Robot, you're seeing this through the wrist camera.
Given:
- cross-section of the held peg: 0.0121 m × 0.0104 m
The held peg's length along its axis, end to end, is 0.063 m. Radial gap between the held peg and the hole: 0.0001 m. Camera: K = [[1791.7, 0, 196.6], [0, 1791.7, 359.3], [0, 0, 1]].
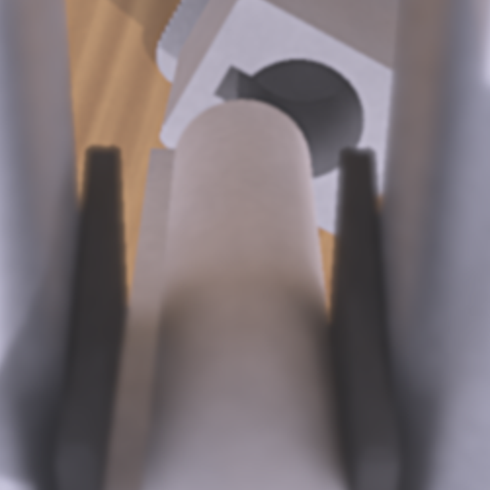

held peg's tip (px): [241, 163]
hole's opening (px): [298, 120]
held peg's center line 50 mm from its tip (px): [243, 486]
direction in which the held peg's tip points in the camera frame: [0.02, -0.43, 0.90]
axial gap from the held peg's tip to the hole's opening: 9.8 mm
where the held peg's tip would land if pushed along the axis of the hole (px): [248, 110]
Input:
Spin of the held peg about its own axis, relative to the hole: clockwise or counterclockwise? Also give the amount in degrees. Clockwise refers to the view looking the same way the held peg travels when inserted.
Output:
counterclockwise, 28.5°
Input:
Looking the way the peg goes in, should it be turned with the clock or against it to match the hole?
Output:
With it
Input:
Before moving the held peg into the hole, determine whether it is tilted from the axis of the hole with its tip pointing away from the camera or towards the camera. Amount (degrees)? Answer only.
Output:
away, 7.0°
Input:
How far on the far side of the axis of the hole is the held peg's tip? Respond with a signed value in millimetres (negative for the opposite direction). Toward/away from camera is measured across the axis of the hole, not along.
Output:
-0.4
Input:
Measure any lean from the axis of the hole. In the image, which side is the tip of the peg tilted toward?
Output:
Left
